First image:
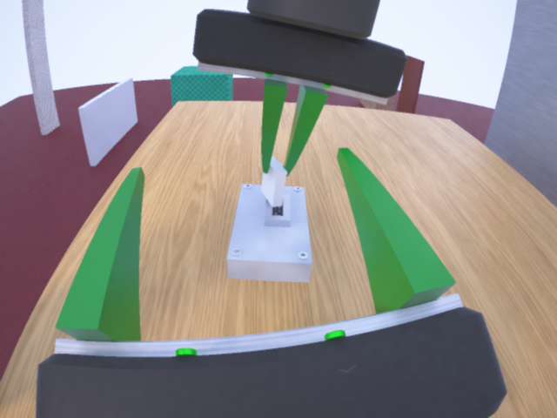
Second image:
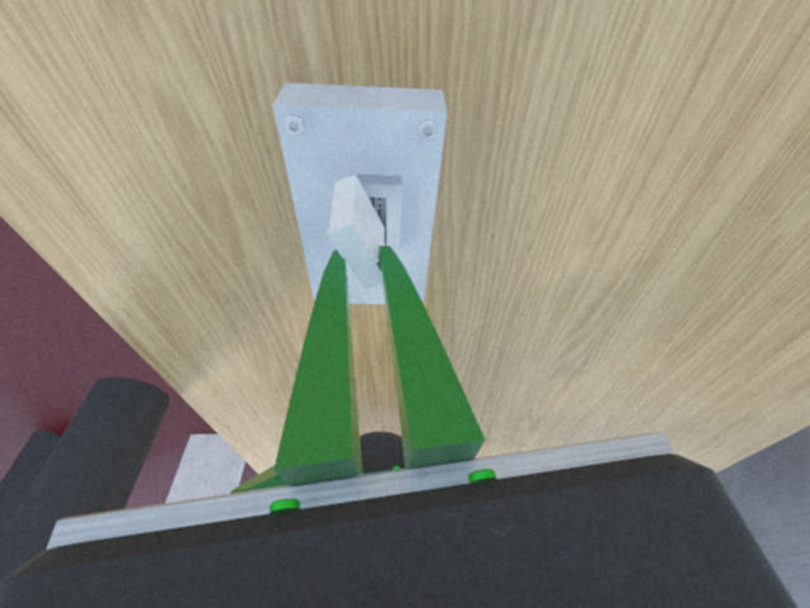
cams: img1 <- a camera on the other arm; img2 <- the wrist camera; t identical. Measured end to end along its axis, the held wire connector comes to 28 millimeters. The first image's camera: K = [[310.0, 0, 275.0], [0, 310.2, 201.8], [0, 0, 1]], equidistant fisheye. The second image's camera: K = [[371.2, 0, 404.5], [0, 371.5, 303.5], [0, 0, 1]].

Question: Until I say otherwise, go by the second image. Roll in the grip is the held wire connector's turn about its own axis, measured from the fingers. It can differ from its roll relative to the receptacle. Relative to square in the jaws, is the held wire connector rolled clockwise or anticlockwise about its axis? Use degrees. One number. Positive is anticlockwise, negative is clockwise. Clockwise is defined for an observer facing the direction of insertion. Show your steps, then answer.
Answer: Across its leading end, its midline runs from [351, 209] to [370, 201]
Square in the fingers, that would run from [350, 205] to [371, 205]
So it's rolled about 22° anticlockwise
Answer: 22

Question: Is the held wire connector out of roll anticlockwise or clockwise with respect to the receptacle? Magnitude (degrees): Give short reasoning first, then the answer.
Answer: Across its leading end, its midline runs from [351, 209] to [370, 201]
Matched to the receptacle, that would run from [350, 205] to [371, 205]
So it's rolled about 24° anticlockwise
Answer: 24° anticlockwise

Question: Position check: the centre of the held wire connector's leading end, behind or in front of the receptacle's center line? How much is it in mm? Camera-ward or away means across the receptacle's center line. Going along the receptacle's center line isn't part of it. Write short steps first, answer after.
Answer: The second image: leading end at [360, 205], receptacle at [375, 224]
The first image: leading end at [271, 198], receptacle at [277, 206]
Let g be the gap along the axis, d the offset away from the second image's camera, and s the offset to the right in the second image
s ≈ -5.9 mm
In the second image it looks -6.2 mm out along the axis: 0.6 g + 0.8 d + 0.03 s = -6.2
In the first image it looks 5.4 mm out along the axis: 0.82 g - 0.57 d - 0.04 s = 5.4
Solving: g = 0.7 mm, d = -8.1 mm
Answer: 8.1 mm in front

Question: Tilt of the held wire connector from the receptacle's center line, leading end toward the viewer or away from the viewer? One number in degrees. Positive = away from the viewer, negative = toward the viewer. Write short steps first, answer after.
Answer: Leading end at [360, 205]
20 mm back along its center line: [359, 241]
If it were straight, that would be at [356, 242]
The difference has a component of 0.7 px toward the viewer
At about 2.47 px/mm, that's 0.7 / 2.47 = 0.3 mm
Its tail end leans asin(0.3 / 20) = 1° that way, so its leading end points away from the viewer
Answer: 1

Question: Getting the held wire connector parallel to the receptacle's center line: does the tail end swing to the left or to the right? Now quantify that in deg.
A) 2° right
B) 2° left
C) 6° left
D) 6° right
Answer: B

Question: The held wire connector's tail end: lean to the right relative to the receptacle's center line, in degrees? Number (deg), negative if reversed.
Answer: 2
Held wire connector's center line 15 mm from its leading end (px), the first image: [273, 180]
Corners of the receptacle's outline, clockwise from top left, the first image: [272, 196], [283, 197], [283, 215], [272, 215]
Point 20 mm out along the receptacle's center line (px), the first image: [279, 182]
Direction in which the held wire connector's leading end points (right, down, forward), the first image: [-0.10, 0.83, 0.55]
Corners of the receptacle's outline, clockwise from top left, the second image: [363, 196], [386, 197], [386, 249], [366, 249]
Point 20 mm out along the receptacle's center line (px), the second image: [373, 261]
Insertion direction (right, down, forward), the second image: [-0.01, -0.75, 0.66]
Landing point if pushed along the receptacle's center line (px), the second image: [361, 204]
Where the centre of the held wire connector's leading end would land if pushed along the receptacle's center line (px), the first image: [271, 199]
